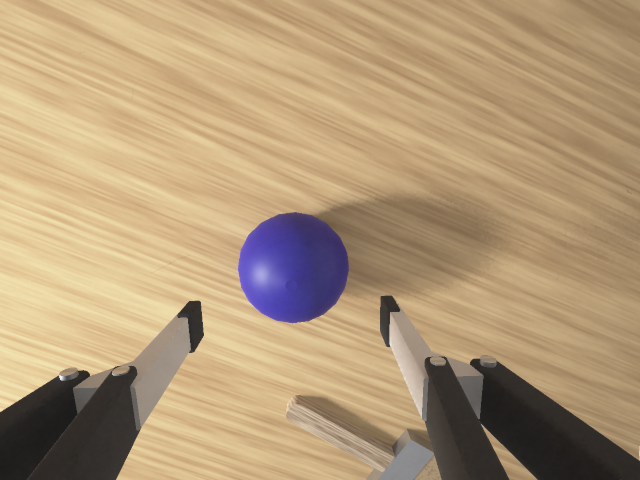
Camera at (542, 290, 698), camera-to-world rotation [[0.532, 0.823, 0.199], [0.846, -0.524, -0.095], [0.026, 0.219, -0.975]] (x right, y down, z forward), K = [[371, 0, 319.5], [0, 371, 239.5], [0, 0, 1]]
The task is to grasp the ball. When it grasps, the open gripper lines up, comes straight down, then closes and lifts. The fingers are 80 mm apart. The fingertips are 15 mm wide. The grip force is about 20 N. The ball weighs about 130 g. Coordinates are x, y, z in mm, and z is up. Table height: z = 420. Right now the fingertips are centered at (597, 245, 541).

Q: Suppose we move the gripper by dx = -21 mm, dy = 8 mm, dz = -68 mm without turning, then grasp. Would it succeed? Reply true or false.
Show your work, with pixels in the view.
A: Open fingertips: (224, 238) and (354, 235)
Their height above the table: 53 mm
Way in: clear.
The fingers overlap it by 16 mm from their tips.
They meet a corner or a slope.
That's too steep for friction to hold.
Answer: false

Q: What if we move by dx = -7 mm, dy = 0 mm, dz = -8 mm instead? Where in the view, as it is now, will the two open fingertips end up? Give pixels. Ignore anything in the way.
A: (198, 299) and (369, 294)

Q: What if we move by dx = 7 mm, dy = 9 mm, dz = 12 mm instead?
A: (222, 333) and (411, 327)

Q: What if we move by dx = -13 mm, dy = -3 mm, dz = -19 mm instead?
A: (193, 285) and (354, 281)

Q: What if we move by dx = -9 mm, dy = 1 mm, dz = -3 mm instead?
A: (194, 298) and (370, 294)

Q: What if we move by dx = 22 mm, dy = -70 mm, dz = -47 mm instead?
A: (151, 373) and (284, 368)

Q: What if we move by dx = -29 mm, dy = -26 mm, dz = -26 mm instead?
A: (141, 278) and (298, 274)
